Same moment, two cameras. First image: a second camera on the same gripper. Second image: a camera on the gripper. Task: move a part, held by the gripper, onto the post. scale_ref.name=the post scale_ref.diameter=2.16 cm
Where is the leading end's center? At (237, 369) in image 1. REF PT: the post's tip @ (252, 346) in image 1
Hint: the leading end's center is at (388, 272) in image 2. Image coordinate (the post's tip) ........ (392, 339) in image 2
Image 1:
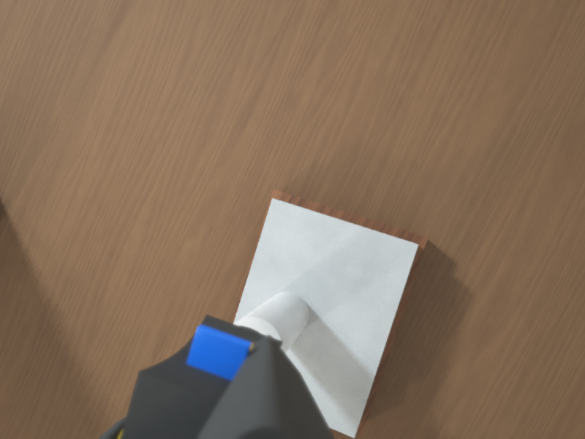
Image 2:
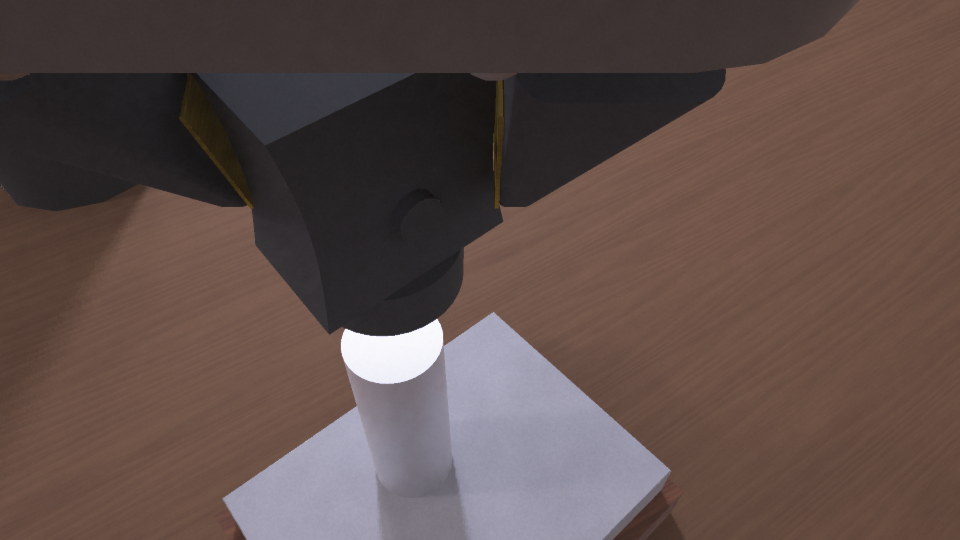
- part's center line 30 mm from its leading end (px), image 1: (203, 423)
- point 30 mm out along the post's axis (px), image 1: (222, 377)
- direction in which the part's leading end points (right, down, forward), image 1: [0.14, -0.06, 0.99]
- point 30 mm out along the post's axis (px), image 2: (374, 239)
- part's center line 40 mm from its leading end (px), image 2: (358, 91)
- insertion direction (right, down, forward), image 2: [0.00, 0.67, 0.74]
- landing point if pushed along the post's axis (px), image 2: (400, 344)
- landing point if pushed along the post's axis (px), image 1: (258, 347)
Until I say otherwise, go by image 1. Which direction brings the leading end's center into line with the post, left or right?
left
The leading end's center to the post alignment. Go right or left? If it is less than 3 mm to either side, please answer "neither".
neither
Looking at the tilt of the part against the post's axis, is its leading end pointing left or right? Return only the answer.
left
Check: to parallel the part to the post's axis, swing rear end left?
yes
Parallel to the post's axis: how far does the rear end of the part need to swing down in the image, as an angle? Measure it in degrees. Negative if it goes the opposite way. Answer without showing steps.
-4
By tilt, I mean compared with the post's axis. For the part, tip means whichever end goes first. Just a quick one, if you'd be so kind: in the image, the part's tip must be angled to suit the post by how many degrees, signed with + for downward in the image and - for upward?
+4°
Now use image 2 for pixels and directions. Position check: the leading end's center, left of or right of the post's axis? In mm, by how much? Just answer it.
right, 1.5 mm
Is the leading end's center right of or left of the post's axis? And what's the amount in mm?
right, 1.5 mm
